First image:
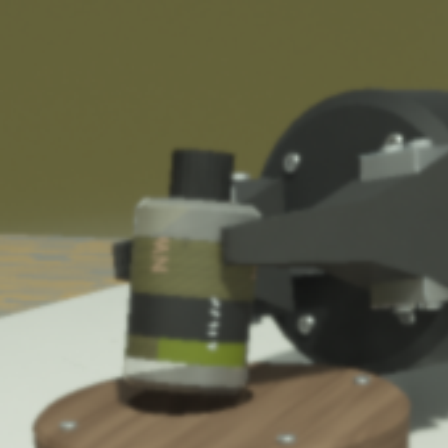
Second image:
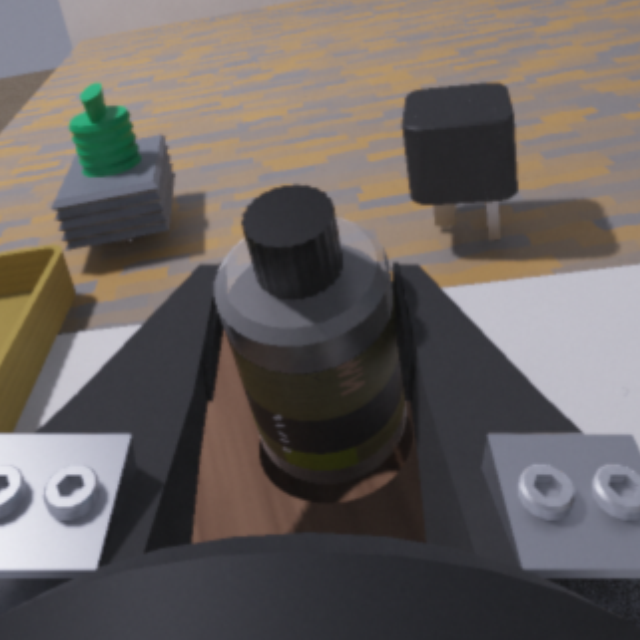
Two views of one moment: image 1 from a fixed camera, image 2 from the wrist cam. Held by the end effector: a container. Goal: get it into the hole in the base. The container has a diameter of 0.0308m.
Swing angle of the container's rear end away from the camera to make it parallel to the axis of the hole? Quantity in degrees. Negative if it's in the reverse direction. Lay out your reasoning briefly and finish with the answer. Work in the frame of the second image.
Leading end at (332, 417)
50 mm back along its center line: (294, 244)
If it were straight, that would be at (293, 206)
The difference has a component of 30.8 px nearer to the camera
At about 2.67 px/mm, that's 30.8 / 2.67 = 11.5 mm
Its rear end leans asin(11.5 / 50) = 13° that way, so its leading end points further from the camera
=> 13

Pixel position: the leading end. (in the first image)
(183, 388)

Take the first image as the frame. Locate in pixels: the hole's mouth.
(190, 398)

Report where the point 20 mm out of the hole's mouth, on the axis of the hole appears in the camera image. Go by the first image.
(185, 319)

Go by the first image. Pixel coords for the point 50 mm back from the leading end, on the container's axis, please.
(201, 181)

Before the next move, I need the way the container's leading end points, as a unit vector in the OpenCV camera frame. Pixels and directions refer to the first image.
[-0.08, 0.97, 0.22]

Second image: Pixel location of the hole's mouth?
(334, 438)

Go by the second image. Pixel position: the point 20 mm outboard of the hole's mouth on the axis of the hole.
(320, 360)

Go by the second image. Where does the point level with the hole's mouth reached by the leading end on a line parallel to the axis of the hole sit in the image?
(335, 429)

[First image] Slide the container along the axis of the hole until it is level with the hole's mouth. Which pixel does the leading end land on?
(183, 400)

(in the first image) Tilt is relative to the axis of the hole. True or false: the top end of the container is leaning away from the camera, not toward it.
True

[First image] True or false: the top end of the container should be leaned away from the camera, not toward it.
False
